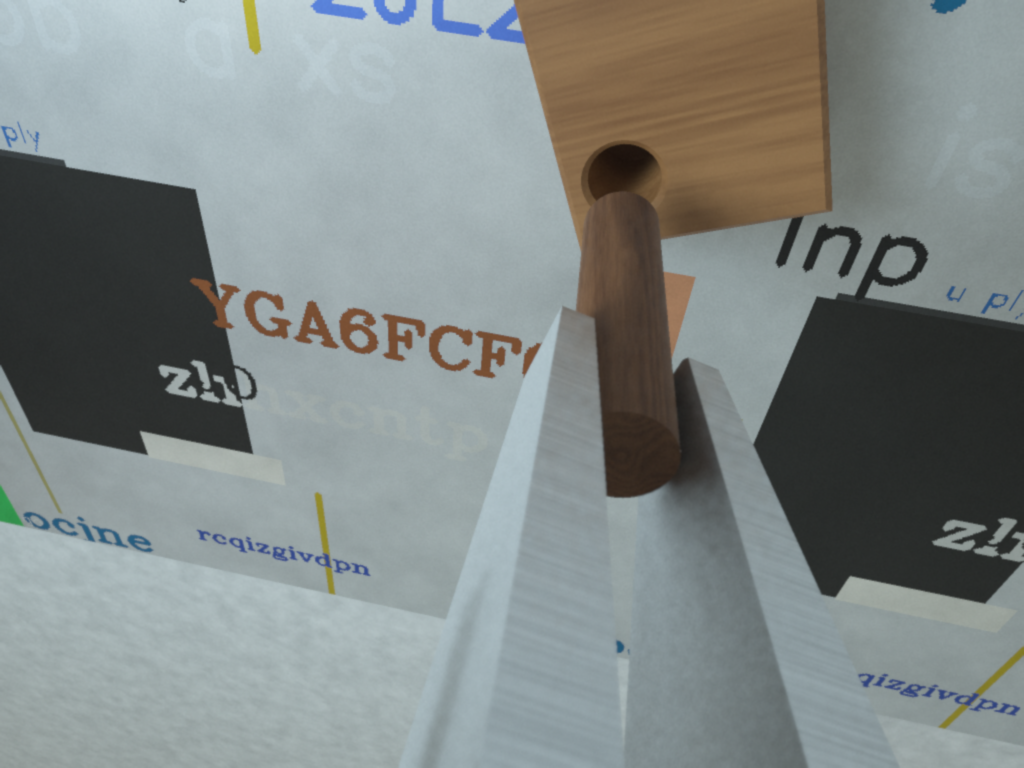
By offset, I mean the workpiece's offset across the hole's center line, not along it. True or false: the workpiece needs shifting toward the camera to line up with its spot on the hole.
True
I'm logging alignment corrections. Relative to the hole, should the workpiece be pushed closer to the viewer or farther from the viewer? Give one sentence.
It should be pushed closer to the viewer.
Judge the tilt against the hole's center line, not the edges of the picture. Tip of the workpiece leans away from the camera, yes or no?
Yes
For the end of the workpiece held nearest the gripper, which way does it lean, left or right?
right
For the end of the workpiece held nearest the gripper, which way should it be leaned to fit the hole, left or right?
left
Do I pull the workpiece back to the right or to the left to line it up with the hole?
left
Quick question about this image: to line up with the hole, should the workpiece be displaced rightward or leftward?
It should be displaced leftward.
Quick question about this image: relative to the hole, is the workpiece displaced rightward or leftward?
It's displaced rightward.
